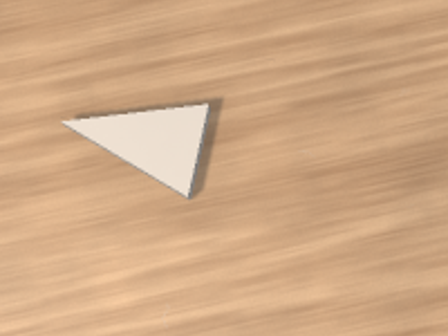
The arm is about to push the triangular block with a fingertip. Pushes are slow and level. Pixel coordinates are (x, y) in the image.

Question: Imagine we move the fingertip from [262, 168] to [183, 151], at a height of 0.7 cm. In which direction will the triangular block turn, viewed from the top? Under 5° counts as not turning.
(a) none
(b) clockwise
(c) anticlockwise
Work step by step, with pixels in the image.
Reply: In the image, it goes mostly left.
The center of mass is at [154, 143].
The push's line passes through the center of mass.
Pushing left, through the center of mass, slides it with almost no turn.
Answer: a
